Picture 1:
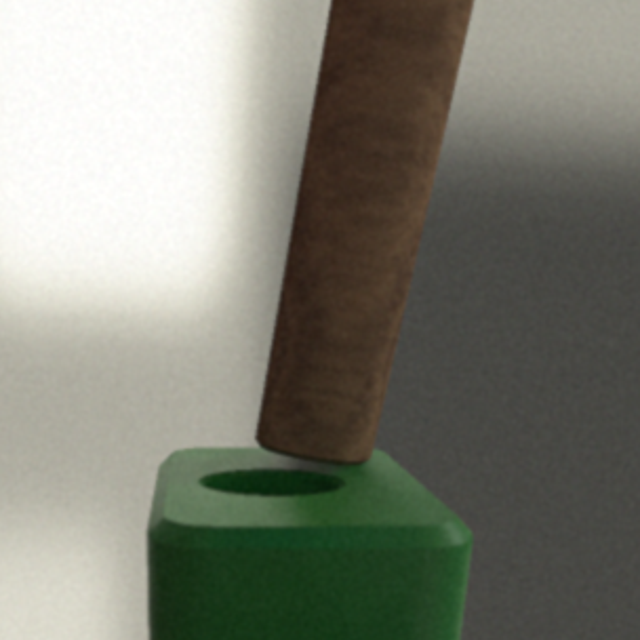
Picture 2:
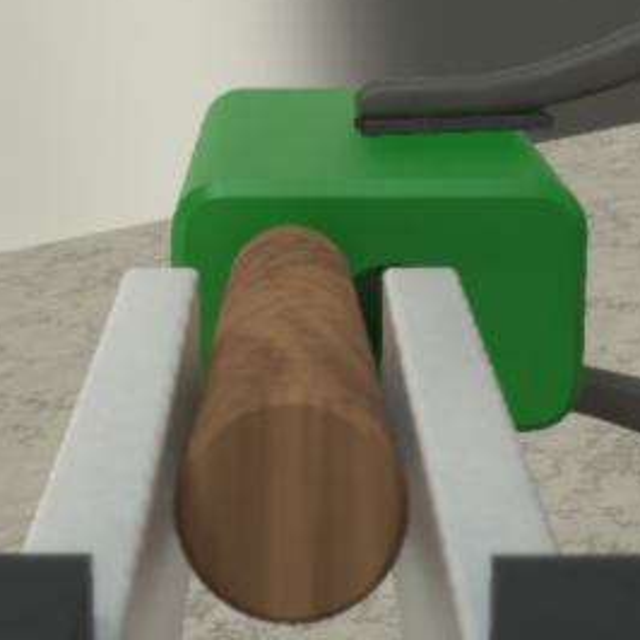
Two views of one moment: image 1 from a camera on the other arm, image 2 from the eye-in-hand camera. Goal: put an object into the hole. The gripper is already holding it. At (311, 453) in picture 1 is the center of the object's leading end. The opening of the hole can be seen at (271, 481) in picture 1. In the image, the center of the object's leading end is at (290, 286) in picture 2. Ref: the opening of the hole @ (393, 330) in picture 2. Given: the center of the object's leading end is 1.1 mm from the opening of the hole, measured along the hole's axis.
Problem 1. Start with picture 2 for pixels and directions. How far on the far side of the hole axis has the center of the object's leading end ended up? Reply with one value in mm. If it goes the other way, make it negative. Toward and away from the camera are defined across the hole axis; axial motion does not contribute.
-7

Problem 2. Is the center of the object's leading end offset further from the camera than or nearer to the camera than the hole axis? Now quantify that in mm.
Nearer, 7 mm

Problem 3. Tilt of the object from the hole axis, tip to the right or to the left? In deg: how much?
Left, 1 degree

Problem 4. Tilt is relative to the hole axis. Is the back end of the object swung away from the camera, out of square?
No

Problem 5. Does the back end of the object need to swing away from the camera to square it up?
Yes

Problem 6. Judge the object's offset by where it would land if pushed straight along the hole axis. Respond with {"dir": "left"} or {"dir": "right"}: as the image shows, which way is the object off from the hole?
{"dir": "left"}

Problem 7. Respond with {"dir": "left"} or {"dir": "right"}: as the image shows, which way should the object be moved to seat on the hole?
{"dir": "right"}
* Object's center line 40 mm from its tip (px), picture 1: (387, 73)
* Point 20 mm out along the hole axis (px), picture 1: (278, 287)
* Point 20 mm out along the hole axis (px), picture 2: (407, 397)
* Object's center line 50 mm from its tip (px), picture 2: (290, 392)
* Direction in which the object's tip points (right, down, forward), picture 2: [0.01, -0.01, 1.00]
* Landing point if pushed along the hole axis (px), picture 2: (290, 283)
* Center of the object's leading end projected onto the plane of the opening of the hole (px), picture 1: (310, 462)

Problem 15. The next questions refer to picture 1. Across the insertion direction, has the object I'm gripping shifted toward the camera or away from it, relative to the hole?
It has shifted away from the camera.

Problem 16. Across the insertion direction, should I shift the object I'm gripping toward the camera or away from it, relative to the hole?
I should shift it toward the camera.

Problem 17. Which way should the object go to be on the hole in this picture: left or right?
left

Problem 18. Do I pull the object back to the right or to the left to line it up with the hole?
left
